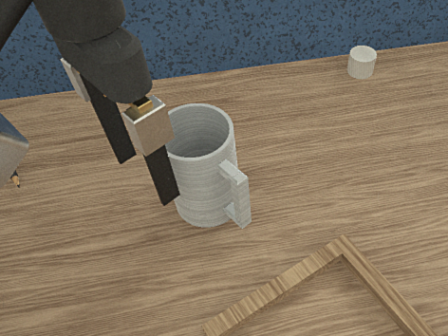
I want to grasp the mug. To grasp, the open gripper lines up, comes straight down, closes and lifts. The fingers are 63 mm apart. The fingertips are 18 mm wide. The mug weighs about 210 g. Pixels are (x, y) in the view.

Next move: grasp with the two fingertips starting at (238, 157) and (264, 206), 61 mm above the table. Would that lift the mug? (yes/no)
no
